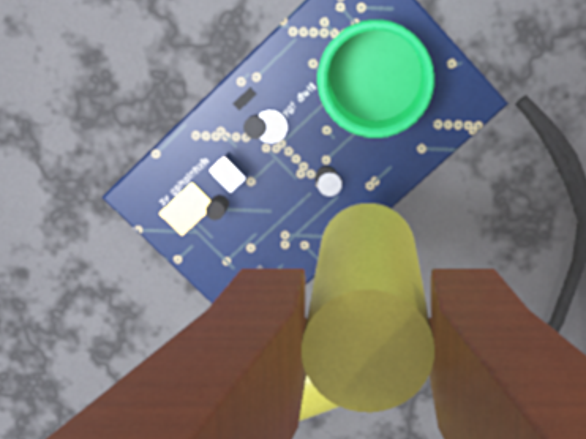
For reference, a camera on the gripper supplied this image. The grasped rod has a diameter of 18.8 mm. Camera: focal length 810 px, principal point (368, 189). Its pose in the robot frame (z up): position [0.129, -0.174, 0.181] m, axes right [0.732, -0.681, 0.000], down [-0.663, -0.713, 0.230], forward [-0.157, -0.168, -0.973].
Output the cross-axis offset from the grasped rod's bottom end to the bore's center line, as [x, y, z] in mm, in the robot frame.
[23.1, 22.5, 0.0]

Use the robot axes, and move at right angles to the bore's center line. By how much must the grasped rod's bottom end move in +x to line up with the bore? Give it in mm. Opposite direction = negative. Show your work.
Move right ≈ 1.6 mm, along [0.73, -0.68, 0.00]
Move down in the image ≈ -32.2 mm, along [-0.68, -0.73, 0.00]
x: 1.6 × 0.73 + -32.2 × -0.68 = 23.1 mm
Answer: 23.1

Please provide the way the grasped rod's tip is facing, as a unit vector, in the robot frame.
[0.00, 0.00, -1.00]

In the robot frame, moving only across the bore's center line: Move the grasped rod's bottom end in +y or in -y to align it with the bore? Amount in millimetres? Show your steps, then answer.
Move right ≈ 1.6 mm, along [0.73, -0.68, 0.00]
Move down in the image ≈ -32.2 mm, along [-0.68, -0.73, 0.00]
y: 1.6 × -0.68 + -32.2 × -0.73 = 22.4 mm
Answer: 22.4 mm +y

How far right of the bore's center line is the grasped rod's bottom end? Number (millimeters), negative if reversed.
-1.6

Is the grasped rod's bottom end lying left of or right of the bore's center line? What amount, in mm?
1.6 mm left

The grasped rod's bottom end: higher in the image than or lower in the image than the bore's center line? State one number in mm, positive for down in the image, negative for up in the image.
32.2

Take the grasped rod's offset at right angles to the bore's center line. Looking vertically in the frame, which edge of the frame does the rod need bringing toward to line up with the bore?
The top edge
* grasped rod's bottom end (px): (368, 249)
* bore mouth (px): (375, 80)
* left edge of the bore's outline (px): (326, 80)
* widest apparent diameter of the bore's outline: 99 px
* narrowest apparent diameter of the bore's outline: 98 px
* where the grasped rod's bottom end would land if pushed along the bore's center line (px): (368, 232)
